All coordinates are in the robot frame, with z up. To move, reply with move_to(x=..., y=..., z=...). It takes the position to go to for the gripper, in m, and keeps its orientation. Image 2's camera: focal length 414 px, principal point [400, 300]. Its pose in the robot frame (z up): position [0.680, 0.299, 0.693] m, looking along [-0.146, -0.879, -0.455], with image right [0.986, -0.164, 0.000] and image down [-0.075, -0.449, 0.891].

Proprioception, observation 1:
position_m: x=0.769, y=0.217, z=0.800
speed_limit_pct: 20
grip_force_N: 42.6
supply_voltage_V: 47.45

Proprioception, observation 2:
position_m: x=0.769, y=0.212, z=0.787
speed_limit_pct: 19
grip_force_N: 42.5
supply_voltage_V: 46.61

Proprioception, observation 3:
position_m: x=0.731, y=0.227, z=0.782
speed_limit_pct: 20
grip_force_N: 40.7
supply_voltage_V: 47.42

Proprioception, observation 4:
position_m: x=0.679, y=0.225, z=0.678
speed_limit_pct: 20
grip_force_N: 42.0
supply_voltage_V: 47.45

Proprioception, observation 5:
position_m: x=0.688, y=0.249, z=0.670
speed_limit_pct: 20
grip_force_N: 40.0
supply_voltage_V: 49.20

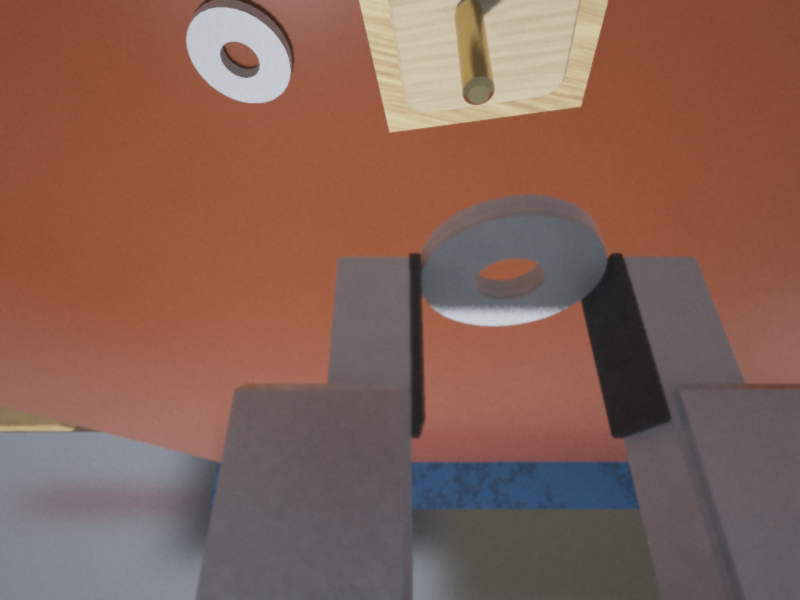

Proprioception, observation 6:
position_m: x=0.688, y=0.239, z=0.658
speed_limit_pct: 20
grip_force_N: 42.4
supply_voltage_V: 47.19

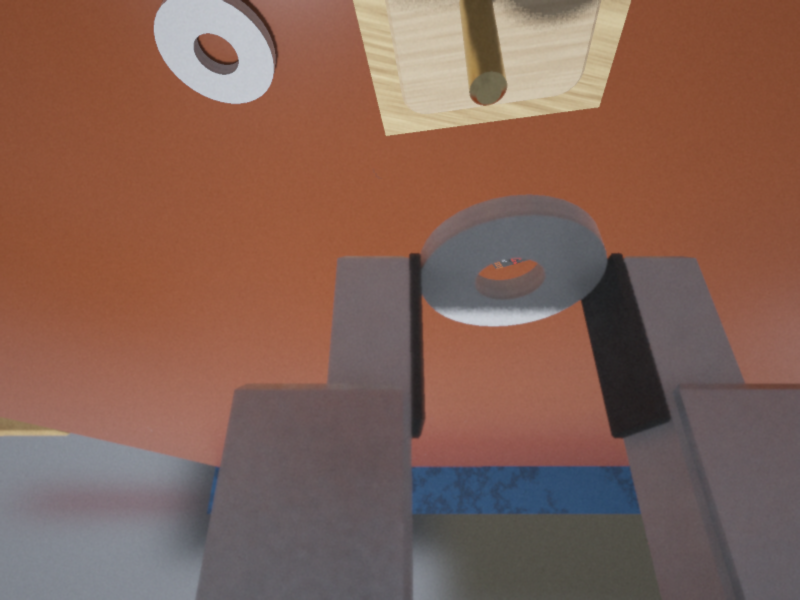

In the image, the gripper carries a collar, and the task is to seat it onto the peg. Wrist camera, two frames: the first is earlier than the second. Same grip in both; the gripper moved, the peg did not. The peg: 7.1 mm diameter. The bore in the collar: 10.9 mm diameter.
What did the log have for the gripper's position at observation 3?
x=0.731, y=0.227, z=0.782
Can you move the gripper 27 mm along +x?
move_to(x=0.715, y=0.239, z=0.658)
